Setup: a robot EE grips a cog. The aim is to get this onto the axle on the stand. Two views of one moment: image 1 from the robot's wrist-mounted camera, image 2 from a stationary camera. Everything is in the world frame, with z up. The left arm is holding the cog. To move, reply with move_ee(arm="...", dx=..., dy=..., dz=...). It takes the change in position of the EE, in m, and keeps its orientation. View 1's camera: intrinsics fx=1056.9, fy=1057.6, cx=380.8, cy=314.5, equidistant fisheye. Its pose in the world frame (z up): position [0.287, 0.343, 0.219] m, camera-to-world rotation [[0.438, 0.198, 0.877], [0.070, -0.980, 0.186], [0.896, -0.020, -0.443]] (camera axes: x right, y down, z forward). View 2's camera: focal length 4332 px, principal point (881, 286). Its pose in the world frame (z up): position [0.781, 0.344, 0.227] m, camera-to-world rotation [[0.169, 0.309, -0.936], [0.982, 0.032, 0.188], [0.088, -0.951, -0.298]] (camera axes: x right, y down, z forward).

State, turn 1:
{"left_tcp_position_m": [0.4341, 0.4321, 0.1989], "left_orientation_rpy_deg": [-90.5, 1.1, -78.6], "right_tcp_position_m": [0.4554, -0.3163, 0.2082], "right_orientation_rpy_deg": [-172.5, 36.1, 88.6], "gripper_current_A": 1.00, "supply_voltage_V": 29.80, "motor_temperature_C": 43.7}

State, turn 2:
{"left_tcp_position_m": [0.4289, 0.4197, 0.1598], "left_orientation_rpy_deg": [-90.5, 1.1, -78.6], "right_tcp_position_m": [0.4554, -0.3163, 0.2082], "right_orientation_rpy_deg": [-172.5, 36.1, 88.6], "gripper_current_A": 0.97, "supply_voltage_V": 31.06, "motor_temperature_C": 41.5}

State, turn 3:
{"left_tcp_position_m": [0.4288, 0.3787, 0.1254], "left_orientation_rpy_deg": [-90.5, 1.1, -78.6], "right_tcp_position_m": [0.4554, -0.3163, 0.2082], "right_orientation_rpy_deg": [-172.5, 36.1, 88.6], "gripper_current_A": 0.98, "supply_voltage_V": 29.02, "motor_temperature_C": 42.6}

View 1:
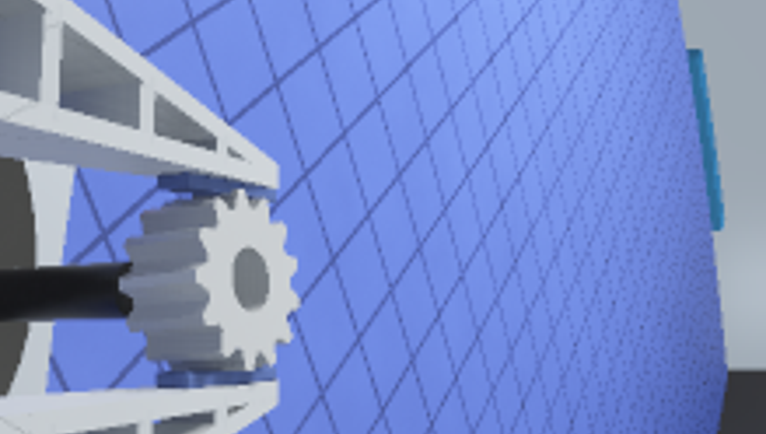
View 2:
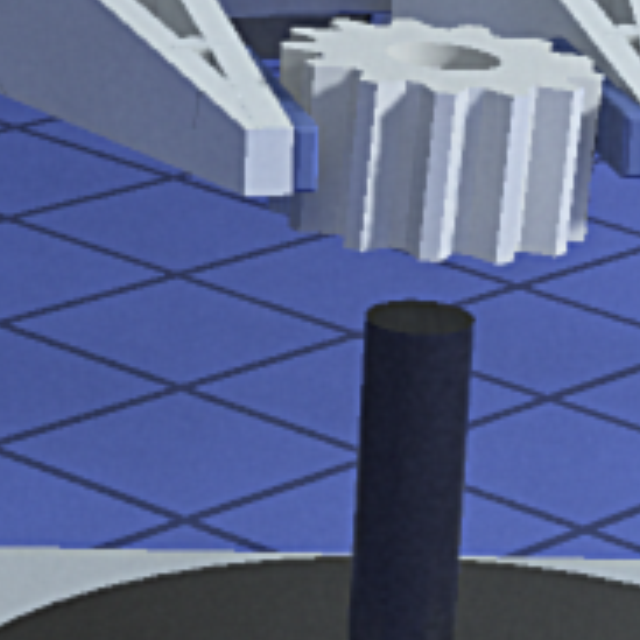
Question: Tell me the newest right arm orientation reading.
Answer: [-172.5, 36.1, 88.6]
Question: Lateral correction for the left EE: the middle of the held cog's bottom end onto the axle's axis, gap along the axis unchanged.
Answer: move_ee(arm="left", dx=-0.0001, dy=-0.0001, dz=0.0000)
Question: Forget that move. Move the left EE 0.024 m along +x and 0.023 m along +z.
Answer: move_ee(arm="left", dx=0.0240, dy=0.0000, dz=0.0230)
